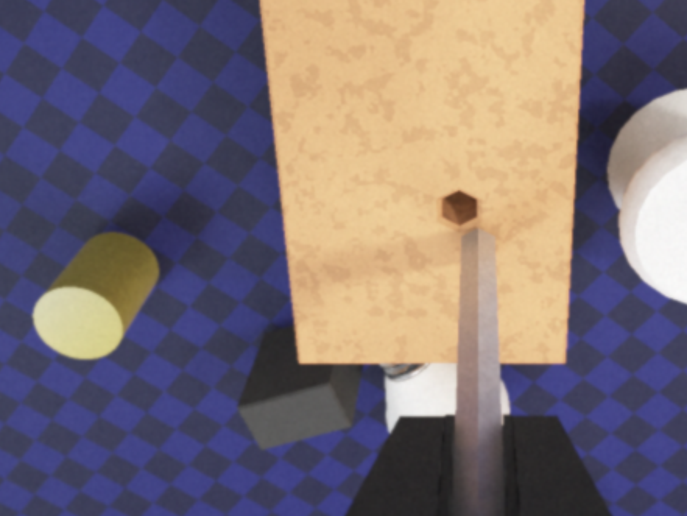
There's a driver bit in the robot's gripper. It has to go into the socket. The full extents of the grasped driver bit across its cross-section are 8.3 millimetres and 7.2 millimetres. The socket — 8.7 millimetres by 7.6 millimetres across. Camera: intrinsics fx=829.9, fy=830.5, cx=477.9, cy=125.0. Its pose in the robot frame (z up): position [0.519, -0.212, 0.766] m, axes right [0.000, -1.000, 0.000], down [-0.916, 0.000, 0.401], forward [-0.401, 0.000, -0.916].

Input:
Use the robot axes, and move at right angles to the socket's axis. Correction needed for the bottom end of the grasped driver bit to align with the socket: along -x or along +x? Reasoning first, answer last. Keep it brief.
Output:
Move right ≈ -4.1 mm, along [-0.02, -1.00, 0.00]
Move to the far side ≈ -7.9 mm, along [-1.00, 0.02, 0.00]
x: -4.1 × -0.02 + -7.9 × -1.0 = 8.0 mm
Final answer: +x
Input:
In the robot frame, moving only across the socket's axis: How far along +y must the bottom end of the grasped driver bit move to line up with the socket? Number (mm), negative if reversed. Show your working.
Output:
Move right ≈ -4.1 mm, along [-0.02, -1.00, 0.00]
Move to the far side ≈ -7.9 mm, along [-1.00, 0.02, 0.00]
y: -4.1 × -1.0 + -7.9 × 0.02 = 3.9 mm
Final answer: 3.9
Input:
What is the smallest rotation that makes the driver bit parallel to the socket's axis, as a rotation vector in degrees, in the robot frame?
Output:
[0, 0, 0]
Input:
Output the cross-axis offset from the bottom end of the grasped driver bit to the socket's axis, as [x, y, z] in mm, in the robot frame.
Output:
[8.0, 4.0, 0.0]
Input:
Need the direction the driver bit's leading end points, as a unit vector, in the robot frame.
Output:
[0.00, 0.00, -1.00]
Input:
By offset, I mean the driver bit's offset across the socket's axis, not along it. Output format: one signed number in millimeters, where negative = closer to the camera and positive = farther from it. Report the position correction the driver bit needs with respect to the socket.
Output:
-7.9
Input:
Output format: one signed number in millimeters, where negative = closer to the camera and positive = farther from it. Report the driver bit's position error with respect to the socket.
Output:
7.9
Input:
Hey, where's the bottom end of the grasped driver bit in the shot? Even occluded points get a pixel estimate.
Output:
(478, 243)
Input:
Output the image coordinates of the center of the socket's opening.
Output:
(459, 210)
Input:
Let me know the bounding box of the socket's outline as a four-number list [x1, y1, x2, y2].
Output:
[441, 193, 477, 227]
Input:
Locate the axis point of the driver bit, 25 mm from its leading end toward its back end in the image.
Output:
(478, 315)
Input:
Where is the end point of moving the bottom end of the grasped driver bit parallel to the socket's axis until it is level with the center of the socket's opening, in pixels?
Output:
(478, 243)
